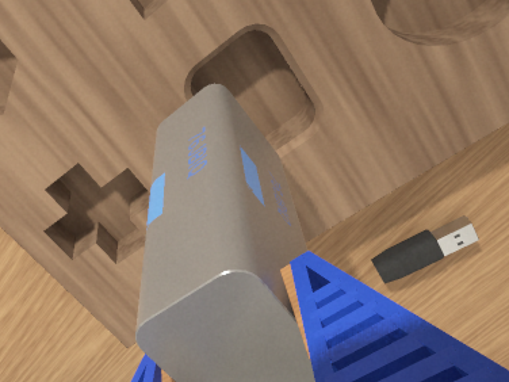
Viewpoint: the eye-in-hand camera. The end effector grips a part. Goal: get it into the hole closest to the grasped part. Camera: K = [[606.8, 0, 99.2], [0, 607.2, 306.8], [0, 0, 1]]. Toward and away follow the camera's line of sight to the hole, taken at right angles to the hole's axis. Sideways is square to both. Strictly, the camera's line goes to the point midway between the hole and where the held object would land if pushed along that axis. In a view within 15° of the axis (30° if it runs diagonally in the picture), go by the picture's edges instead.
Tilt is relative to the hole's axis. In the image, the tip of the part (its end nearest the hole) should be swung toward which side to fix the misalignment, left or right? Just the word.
left

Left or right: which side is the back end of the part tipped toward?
Left

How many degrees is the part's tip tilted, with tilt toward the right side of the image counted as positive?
3°

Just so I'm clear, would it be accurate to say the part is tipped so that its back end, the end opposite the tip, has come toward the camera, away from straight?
Yes

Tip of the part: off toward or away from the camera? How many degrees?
Away, 2°

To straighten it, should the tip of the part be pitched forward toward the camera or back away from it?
The tip should be pitched forward toward the camera.

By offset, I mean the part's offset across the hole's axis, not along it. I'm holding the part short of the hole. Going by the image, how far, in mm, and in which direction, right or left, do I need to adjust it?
13.0 mm, right

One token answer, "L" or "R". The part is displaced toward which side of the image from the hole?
L

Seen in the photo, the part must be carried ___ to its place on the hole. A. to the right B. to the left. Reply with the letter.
A

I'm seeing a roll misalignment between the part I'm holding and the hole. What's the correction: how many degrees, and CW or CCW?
2° CW

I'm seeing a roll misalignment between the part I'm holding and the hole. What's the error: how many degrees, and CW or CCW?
2° CCW

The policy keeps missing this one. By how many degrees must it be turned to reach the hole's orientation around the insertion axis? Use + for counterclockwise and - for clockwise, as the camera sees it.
-2°
